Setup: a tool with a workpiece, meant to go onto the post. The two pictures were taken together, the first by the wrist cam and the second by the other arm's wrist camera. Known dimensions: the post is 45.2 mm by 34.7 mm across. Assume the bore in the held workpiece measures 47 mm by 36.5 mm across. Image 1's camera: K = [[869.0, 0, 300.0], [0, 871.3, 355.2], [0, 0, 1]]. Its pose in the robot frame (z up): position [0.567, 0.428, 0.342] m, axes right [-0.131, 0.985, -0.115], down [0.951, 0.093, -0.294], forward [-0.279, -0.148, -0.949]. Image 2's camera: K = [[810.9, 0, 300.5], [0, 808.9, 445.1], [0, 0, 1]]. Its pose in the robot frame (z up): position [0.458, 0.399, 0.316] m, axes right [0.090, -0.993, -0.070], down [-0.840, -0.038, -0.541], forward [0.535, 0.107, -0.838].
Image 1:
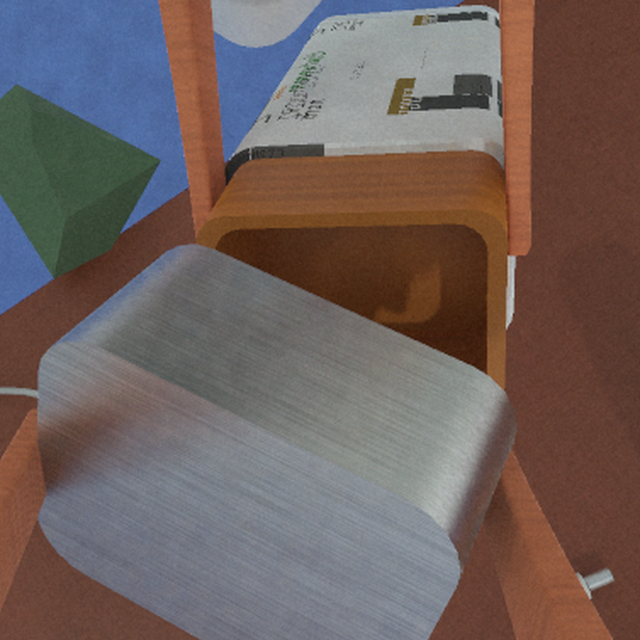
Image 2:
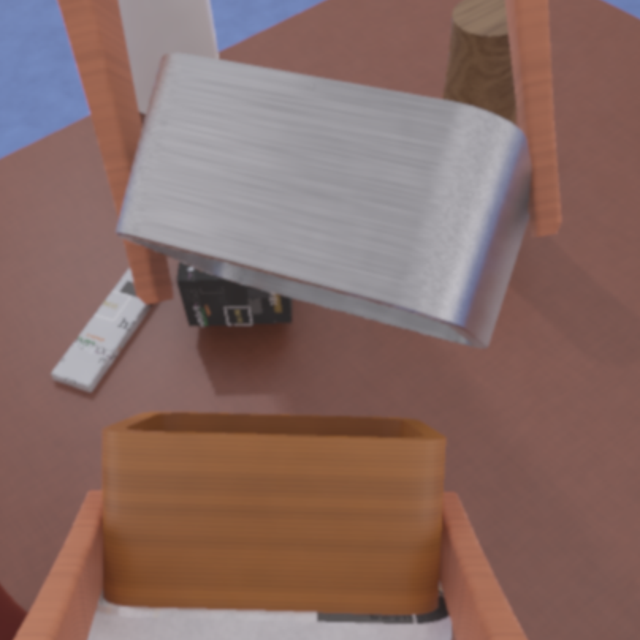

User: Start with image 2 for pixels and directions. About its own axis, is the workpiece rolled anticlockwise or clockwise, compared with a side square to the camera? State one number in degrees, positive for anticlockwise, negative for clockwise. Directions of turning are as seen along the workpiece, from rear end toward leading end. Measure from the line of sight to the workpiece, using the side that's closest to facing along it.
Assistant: -20.2

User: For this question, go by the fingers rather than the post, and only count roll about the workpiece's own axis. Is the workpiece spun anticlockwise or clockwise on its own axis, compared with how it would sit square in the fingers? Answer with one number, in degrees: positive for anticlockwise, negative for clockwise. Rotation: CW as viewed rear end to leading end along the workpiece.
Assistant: -9.1

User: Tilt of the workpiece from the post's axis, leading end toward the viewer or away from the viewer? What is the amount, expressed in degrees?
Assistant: Away, 0.4°

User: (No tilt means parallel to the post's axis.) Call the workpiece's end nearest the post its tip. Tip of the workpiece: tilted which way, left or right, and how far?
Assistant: 14.8° to the left

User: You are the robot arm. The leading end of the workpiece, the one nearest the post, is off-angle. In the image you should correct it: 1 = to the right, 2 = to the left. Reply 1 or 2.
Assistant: 1

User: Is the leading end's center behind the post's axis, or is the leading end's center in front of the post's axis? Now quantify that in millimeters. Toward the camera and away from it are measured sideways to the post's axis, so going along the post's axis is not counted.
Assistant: Behind, 5 mm

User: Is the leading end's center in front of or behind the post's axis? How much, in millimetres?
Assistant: Behind, 5 mm

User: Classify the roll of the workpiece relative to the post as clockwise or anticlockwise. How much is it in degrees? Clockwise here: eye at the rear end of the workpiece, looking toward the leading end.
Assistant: Clockwise, 19.4°

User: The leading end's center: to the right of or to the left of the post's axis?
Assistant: Right

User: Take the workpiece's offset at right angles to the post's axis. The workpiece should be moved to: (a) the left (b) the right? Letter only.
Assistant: a

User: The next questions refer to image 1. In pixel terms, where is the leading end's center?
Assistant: [306, 421]

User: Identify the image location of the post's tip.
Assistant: [352, 319]

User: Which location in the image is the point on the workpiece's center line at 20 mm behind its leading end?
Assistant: [237, 518]

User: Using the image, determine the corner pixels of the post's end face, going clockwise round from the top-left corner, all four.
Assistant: [190, 217], [509, 208], [504, 414], [226, 409]

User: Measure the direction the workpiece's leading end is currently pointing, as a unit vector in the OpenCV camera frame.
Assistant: [0.42, -0.53, 0.74]

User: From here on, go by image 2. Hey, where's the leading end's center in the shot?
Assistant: [311, 295]

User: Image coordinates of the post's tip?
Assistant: [277, 423]

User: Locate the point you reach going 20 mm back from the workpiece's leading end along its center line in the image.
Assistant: [349, 163]

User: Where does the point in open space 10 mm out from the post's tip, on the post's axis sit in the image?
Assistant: [279, 355]

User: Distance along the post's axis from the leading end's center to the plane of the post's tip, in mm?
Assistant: 19 mm

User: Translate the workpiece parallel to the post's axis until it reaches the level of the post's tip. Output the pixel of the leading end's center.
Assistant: [307, 421]

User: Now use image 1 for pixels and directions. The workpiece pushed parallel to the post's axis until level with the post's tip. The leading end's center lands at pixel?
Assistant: [326, 346]
